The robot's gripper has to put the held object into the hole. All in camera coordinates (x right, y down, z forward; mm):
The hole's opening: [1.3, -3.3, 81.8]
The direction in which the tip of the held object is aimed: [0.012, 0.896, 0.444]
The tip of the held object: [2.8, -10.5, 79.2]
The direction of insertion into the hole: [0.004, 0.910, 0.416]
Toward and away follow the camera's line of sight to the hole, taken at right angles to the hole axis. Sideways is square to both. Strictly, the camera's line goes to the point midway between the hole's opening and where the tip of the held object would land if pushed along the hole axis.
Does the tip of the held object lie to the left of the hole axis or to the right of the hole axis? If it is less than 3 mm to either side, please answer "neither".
neither
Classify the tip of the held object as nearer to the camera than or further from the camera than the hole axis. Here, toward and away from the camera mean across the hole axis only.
Further
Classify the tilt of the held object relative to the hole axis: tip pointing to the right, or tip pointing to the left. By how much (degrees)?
0°
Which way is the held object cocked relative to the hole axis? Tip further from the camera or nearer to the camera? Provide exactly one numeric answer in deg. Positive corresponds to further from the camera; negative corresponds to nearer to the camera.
2
